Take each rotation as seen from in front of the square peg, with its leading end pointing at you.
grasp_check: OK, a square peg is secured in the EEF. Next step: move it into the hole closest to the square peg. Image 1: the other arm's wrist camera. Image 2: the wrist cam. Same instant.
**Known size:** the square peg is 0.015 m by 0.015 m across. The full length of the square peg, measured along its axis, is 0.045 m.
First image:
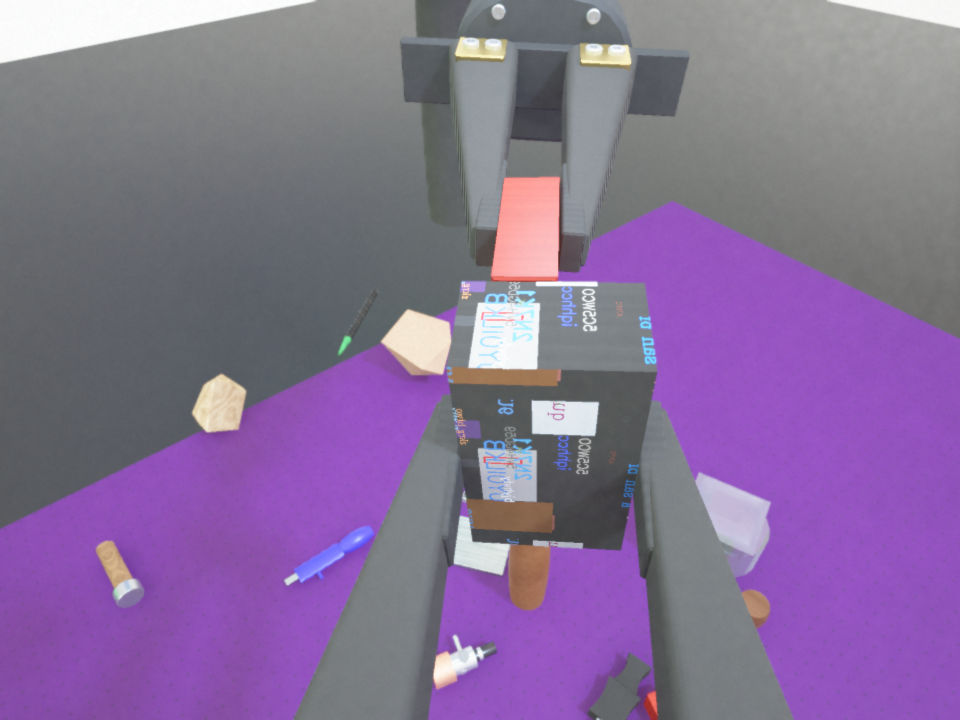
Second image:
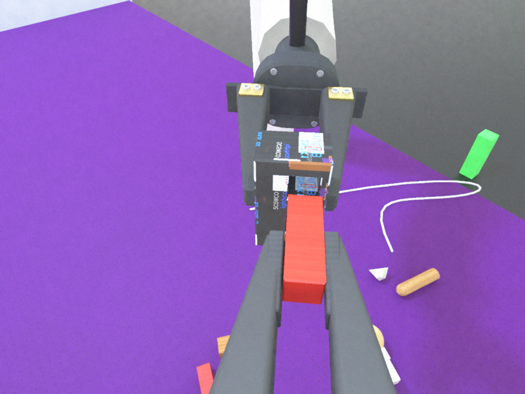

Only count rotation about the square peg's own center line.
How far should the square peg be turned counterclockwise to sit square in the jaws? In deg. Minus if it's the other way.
-4
